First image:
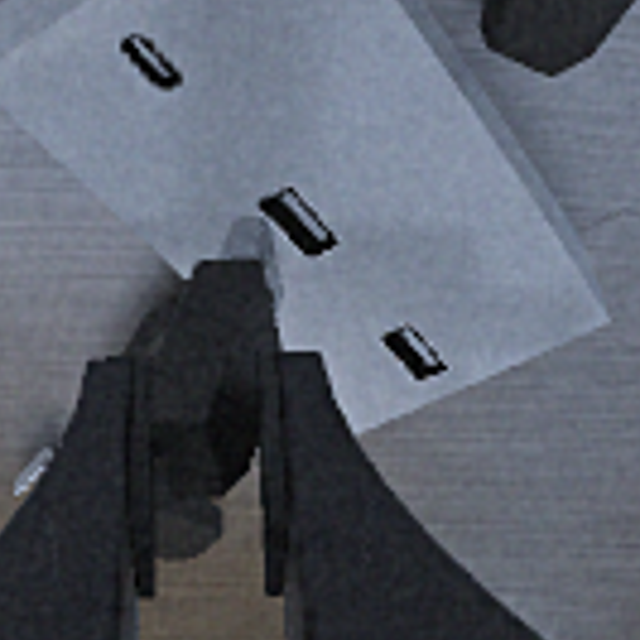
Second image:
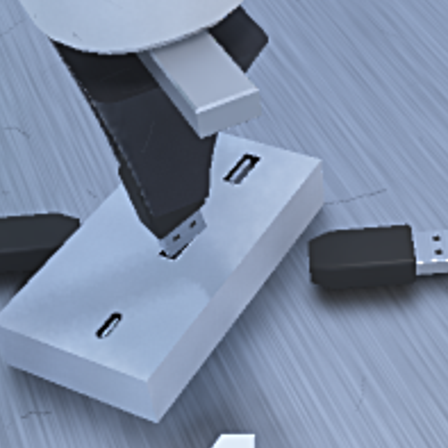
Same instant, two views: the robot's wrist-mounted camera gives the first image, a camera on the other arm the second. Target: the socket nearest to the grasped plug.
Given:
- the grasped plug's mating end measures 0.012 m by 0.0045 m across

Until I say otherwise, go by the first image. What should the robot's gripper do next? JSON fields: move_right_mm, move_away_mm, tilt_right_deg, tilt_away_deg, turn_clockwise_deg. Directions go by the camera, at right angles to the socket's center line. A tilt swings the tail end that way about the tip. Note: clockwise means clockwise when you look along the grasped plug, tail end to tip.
{"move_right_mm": 5.7, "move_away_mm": 0.9, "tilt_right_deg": 13, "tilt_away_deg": 12, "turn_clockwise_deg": -21}
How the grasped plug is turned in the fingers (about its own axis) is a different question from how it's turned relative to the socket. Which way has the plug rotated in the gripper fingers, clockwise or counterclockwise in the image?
Counterclockwise
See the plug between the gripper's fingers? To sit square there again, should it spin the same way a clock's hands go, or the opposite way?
It should spin the same way as a clock's hands, by 12°.
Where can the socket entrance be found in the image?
(299, 223)
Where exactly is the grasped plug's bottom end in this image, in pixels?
(259, 255)
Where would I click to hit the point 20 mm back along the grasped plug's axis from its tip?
(226, 348)
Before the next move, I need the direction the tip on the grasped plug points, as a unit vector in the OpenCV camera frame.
[0.23, -0.65, 0.72]
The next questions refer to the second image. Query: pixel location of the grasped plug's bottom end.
(183, 237)
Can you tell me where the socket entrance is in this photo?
(179, 242)
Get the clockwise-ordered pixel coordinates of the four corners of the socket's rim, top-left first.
(184, 224), (201, 229), (175, 260), (158, 255)
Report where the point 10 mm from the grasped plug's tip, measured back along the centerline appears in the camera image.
(175, 216)
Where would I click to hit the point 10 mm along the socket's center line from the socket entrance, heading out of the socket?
(173, 212)
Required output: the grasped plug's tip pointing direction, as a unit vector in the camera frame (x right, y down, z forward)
[0.13, 0.42, 0.90]
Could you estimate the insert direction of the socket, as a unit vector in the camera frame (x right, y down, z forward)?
[0.09, 0.67, 0.73]
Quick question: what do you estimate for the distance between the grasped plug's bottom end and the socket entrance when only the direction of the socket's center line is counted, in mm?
6
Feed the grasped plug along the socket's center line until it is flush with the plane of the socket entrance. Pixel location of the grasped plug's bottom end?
(187, 255)
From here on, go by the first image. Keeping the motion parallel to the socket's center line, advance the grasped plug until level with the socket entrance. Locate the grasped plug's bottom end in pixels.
(256, 223)
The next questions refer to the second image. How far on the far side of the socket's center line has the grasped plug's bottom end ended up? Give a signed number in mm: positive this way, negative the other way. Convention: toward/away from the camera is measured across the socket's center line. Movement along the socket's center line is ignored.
-6
